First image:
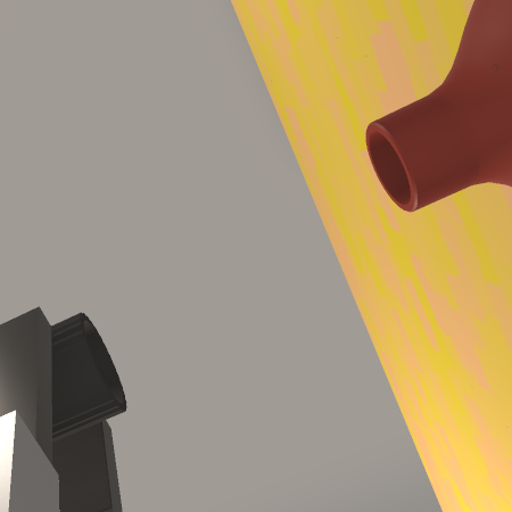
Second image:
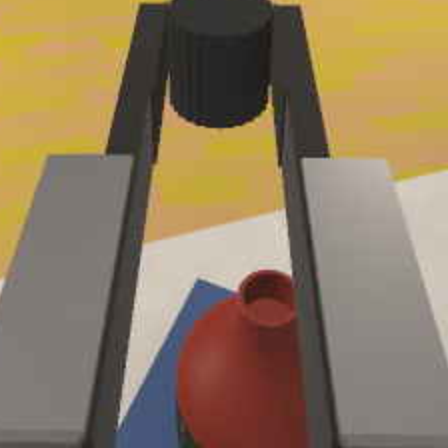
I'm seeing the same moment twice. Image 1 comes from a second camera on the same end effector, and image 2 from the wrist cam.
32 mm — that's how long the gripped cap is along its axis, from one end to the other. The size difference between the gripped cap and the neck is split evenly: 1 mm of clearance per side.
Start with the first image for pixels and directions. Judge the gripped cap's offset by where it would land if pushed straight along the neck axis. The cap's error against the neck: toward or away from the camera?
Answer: Away

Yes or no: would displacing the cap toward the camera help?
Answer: Yes

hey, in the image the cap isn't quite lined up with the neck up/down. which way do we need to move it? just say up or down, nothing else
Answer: up

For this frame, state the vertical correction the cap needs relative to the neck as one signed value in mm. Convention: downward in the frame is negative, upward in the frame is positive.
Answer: +15.3 mm
